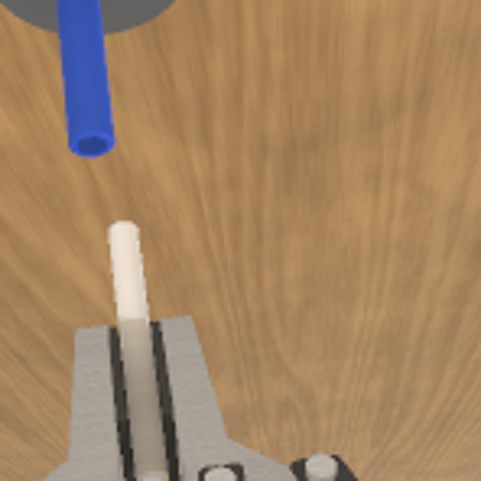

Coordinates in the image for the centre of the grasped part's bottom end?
(122, 225)

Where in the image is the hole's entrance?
(92, 146)

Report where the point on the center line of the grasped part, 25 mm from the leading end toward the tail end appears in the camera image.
(135, 339)

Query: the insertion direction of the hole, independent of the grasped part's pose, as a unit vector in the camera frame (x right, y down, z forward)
[-0.12, -0.92, 0.38]

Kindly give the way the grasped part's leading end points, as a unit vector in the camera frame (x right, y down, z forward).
[-0.13, -0.90, 0.42]

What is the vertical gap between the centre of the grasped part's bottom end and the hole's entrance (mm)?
19.5

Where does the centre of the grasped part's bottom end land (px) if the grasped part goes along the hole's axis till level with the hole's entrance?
(113, 143)

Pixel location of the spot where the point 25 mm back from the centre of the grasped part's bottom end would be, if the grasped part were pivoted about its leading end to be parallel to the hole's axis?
(134, 341)

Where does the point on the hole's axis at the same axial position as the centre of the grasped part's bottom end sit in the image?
(100, 228)

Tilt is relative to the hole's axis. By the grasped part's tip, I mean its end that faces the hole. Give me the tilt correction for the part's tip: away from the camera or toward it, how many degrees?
Toward the camera, 2.3°

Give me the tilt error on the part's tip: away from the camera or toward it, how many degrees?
Away from the camera, 2.3°
